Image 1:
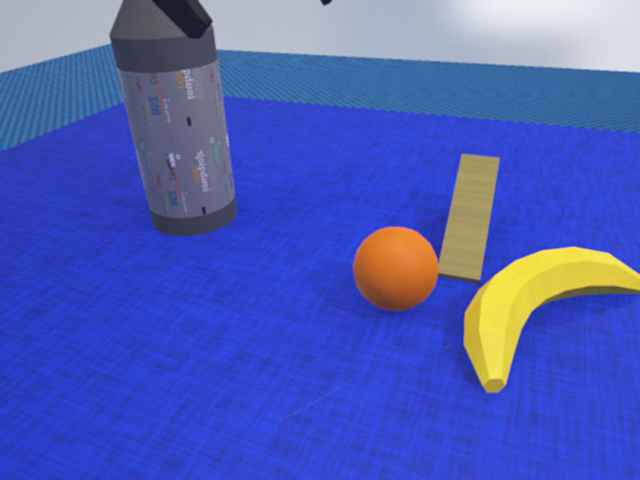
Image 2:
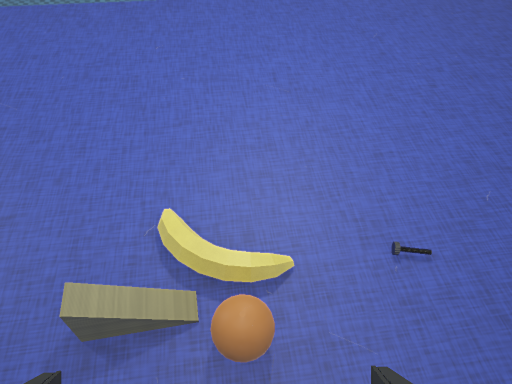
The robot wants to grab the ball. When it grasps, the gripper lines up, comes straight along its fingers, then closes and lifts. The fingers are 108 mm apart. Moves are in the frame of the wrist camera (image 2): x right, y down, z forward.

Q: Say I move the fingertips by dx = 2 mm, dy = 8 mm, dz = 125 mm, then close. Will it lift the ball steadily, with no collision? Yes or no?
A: No
